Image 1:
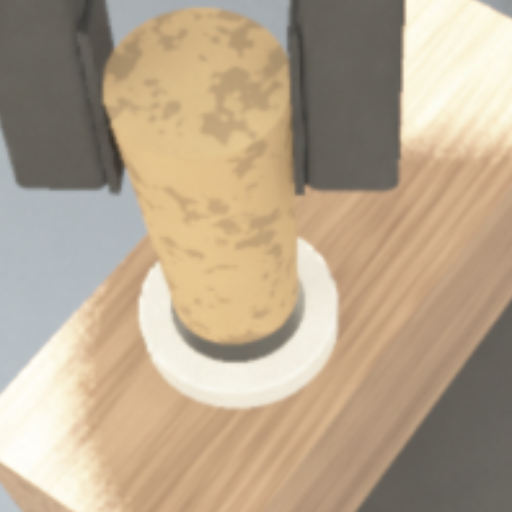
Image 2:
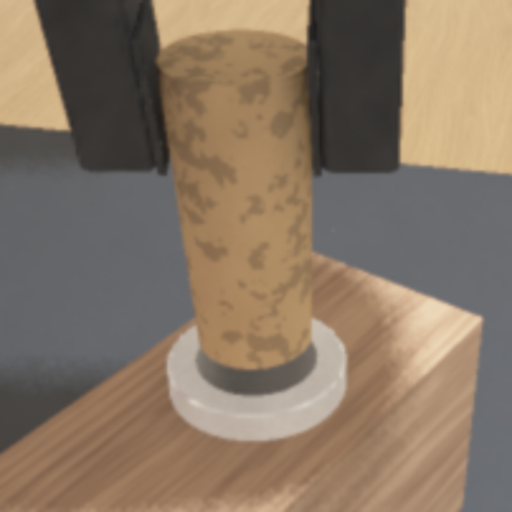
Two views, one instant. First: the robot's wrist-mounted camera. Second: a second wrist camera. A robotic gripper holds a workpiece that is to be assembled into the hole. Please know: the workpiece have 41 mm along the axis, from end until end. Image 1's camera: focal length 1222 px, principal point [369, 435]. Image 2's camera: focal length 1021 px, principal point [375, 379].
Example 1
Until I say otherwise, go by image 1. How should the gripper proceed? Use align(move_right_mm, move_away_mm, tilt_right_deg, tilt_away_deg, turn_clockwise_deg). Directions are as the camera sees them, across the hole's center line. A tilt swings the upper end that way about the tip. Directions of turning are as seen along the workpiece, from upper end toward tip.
align(0.0, 0.0, 0, 1, 0)
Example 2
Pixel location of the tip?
[234, 287]
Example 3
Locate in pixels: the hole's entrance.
[238, 303]
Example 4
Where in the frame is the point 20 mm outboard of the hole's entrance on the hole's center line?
[221, 219]
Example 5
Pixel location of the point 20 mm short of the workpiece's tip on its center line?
[219, 202]
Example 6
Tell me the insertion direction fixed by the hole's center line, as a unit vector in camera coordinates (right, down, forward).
[0.00, 0.41, 0.91]
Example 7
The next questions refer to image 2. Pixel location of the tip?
[255, 334]
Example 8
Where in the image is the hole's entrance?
[256, 357]
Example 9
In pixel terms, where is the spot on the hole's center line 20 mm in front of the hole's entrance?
[249, 241]
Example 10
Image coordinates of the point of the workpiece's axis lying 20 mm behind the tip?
[246, 213]
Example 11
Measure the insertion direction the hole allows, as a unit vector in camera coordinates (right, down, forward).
[-0.02, 0.78, 0.63]
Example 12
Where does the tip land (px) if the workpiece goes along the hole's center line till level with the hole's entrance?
[257, 357]
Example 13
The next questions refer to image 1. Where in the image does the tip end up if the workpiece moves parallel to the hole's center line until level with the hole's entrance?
[238, 303]
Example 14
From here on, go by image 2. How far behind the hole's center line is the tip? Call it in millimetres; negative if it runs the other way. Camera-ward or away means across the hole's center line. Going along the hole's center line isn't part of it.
0.0
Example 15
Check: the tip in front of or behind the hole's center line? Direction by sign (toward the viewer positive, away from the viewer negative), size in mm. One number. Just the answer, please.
0.0
